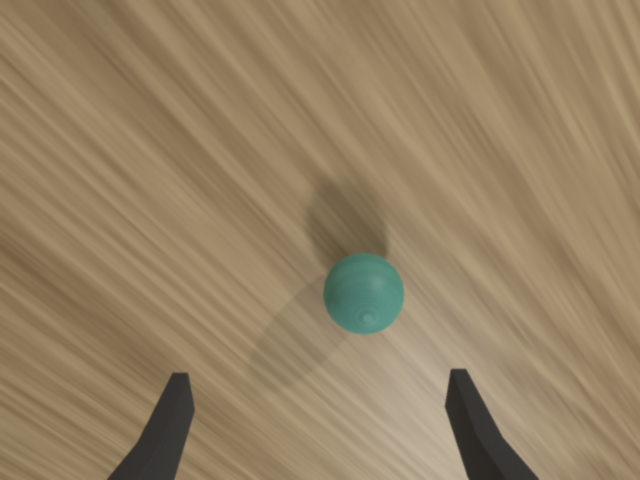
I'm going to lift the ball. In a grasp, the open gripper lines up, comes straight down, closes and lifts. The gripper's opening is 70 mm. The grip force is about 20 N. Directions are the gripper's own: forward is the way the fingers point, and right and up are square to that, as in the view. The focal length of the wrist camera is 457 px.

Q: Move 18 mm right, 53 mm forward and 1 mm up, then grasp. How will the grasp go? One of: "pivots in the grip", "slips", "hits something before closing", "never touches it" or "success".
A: success
